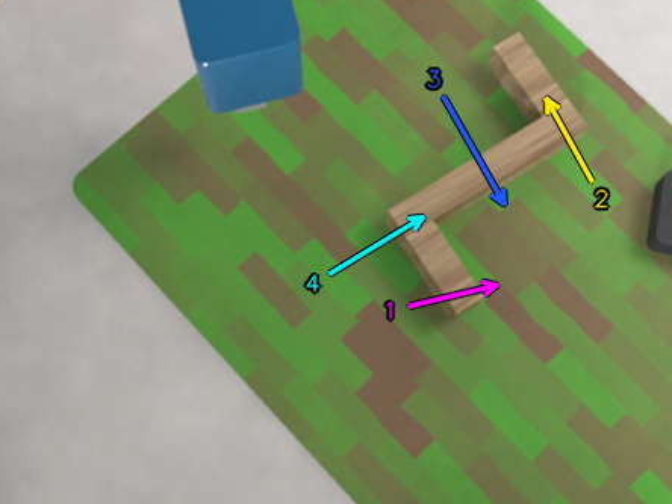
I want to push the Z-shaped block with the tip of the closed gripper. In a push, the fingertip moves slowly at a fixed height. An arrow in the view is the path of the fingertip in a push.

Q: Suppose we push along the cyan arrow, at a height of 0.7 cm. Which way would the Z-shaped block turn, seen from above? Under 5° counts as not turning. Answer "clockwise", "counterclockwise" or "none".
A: none
